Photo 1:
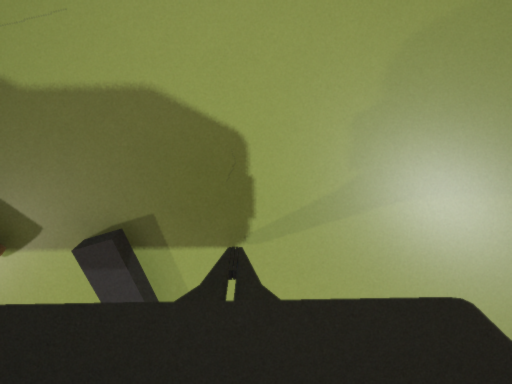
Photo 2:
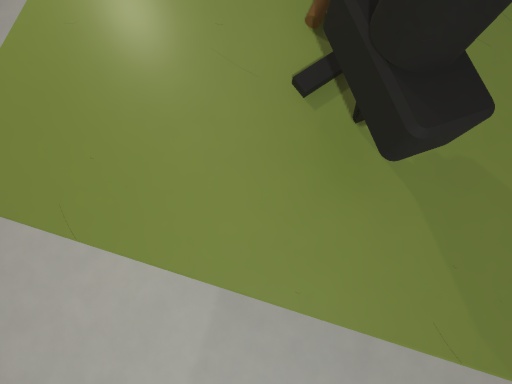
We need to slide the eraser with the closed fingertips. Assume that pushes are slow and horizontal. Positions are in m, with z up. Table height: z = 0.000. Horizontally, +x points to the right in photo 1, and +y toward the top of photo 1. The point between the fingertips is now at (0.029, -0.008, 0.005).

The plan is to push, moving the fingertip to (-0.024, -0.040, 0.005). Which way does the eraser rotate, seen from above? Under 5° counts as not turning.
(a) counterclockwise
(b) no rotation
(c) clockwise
c

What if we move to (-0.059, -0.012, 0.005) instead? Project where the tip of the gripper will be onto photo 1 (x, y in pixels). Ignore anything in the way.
(52, 259)

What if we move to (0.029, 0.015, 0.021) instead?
(231, 220)

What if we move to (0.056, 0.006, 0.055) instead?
(315, 296)
